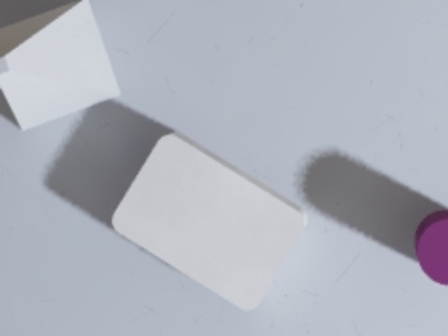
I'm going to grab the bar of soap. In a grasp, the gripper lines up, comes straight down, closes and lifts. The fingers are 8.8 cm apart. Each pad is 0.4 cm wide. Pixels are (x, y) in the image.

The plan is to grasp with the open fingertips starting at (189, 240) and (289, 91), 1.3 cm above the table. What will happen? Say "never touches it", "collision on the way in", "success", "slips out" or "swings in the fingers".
collision on the way in
